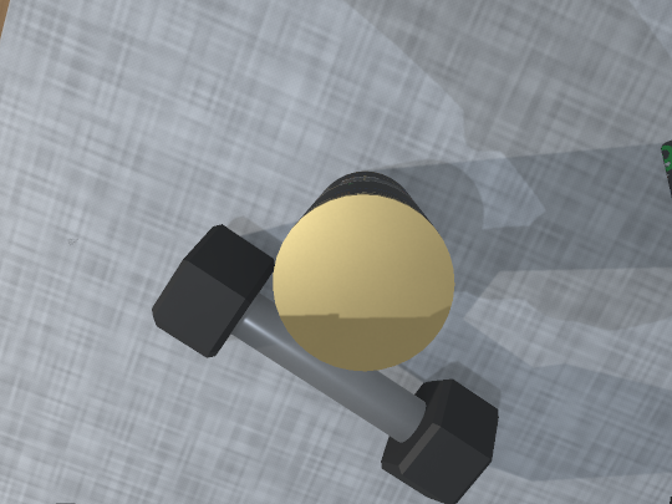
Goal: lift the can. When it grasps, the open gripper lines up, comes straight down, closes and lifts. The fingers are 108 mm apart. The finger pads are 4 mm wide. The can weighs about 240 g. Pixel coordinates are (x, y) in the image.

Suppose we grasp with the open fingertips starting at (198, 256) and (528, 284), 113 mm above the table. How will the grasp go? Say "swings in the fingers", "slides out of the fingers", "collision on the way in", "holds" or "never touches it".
holds
